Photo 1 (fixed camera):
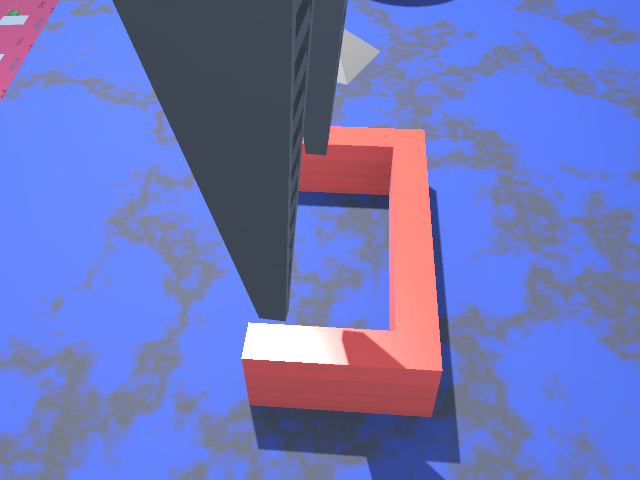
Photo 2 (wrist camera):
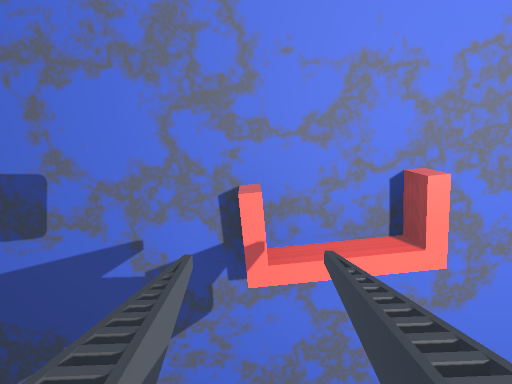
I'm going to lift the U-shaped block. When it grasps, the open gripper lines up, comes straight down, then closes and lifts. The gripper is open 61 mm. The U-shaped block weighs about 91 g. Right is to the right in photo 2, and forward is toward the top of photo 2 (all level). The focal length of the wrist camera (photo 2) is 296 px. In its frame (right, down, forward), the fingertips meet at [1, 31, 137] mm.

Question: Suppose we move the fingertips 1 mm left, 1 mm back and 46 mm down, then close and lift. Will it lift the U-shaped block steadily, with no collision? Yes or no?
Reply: No
